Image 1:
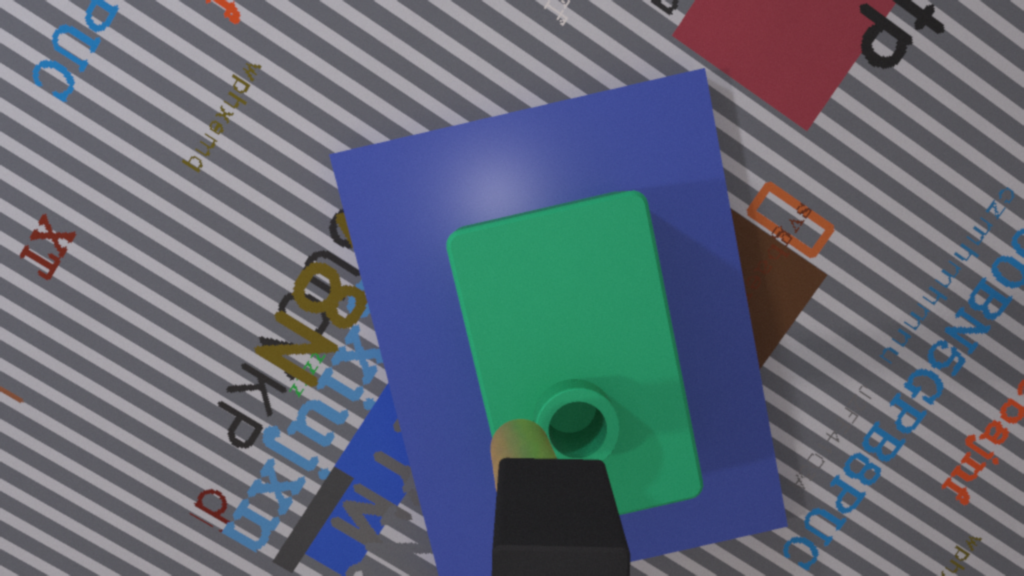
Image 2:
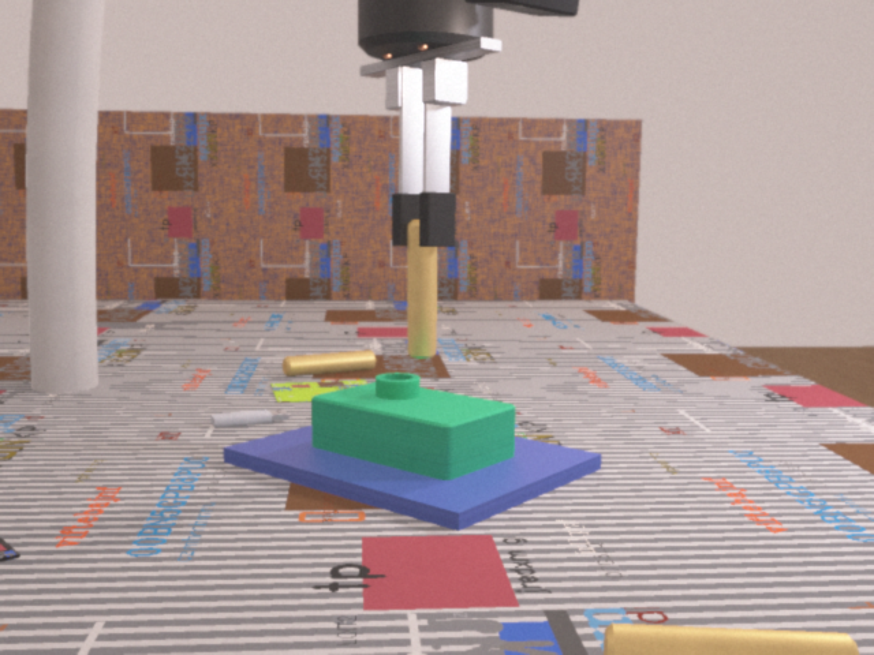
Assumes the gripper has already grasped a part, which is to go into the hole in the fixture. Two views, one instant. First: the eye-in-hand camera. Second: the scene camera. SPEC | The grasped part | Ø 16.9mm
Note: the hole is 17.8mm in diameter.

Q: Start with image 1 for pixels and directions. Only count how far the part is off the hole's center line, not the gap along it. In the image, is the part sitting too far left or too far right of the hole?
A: Left
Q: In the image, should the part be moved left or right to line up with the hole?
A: Right
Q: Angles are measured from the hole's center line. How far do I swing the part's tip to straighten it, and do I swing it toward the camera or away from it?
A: 3°, toward the camera
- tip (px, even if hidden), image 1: [519, 445]
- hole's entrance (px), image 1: [577, 430]
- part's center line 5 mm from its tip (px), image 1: [520, 451]
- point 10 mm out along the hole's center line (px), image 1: [582, 442]
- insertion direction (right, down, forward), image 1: [-0.02, -0.13, 0.99]
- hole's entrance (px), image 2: [397, 377]
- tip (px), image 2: [421, 356]
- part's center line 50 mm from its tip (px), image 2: [422, 272]
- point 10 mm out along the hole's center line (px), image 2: [397, 359]
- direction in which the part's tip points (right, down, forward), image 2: [-0.01, 0.97, 0.23]
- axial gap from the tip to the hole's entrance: 10.3 mm
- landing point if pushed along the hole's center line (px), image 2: [421, 373]
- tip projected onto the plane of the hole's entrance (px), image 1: [518, 433]
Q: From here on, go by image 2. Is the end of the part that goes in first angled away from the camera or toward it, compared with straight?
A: away
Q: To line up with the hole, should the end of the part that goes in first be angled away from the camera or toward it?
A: toward
